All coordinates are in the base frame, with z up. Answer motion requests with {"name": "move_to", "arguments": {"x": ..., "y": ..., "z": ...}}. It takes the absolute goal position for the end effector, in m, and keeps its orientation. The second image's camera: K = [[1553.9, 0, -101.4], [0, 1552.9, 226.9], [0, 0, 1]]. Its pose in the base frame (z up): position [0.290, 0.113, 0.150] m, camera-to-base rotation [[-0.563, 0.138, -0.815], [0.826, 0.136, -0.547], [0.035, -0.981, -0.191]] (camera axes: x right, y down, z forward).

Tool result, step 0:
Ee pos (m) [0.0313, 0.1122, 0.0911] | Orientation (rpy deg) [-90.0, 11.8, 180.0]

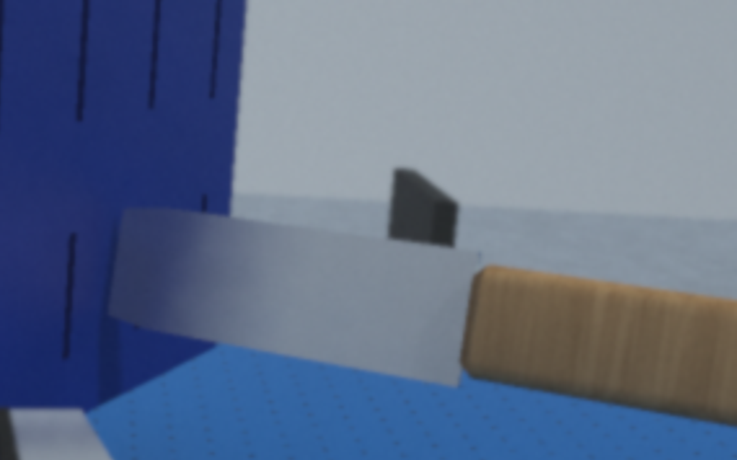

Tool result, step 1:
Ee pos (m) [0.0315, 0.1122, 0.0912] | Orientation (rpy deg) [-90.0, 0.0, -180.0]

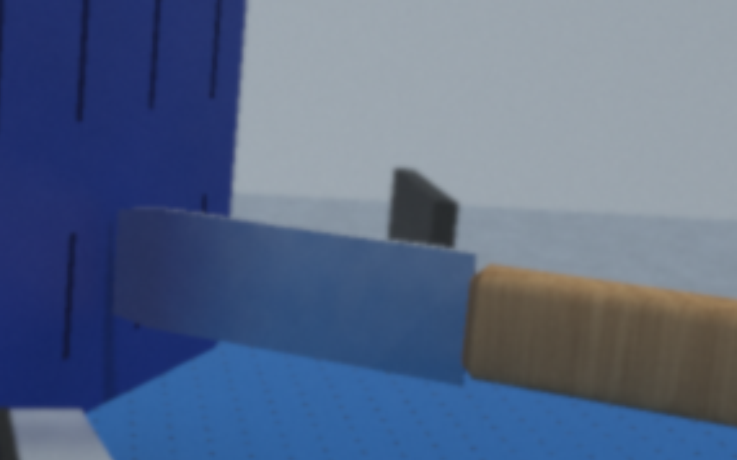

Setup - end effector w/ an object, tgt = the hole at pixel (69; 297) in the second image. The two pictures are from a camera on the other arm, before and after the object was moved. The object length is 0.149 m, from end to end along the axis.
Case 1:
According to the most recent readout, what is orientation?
[-90.0, 0.0, -180.0]
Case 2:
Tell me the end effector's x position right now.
0.0315 m
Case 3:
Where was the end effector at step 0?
[0.0313, 0.1122, 0.0911]
